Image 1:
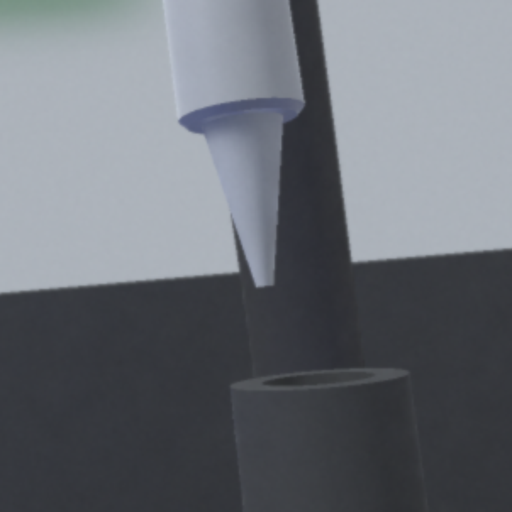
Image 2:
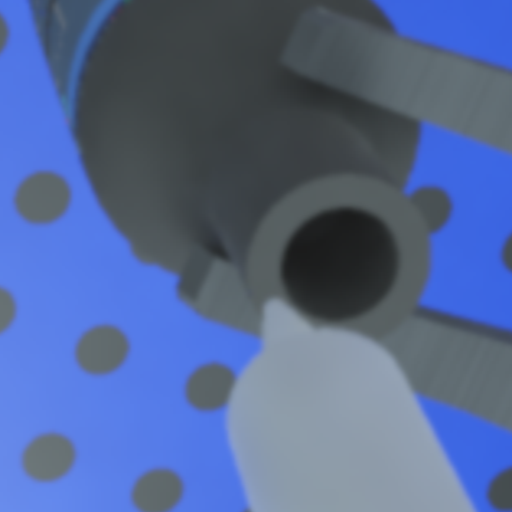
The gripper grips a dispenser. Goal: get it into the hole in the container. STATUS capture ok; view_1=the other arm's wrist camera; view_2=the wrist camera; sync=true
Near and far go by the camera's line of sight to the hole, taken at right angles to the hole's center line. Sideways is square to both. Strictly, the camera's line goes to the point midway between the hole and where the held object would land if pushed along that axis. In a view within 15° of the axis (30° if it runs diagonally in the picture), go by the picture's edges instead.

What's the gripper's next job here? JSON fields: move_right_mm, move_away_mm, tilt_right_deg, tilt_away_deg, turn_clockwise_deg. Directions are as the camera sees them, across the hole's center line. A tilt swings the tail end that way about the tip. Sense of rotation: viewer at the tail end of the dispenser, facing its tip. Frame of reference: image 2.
{"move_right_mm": 7.5, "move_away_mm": 4.7, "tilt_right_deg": 2, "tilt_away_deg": 1, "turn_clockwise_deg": 0}
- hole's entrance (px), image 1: (318, 378)
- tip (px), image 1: (264, 286)
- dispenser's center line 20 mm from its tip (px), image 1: (241, 119)
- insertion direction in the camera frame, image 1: [0.09, 0.98, -0.16]
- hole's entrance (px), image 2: (340, 264)
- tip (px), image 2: (274, 308)
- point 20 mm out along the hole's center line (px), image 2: (396, 354)
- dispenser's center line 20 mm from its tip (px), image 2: (316, 410)
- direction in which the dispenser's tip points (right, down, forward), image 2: [-0.10, -0.28, 0.96]
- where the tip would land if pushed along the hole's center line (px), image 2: (251, 265)
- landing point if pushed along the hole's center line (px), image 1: (275, 375)
